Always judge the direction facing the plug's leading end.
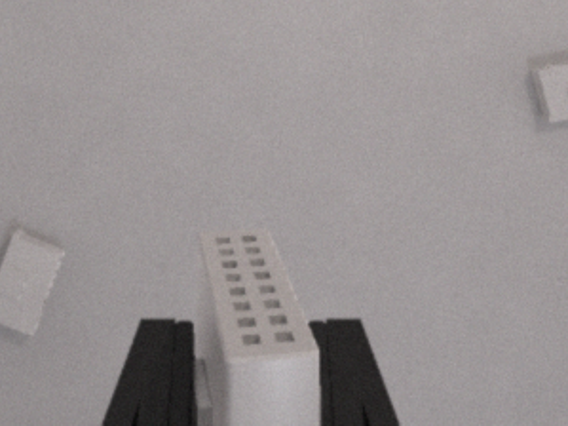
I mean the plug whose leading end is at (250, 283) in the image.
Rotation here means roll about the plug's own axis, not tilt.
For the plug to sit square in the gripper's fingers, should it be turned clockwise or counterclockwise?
clockwise
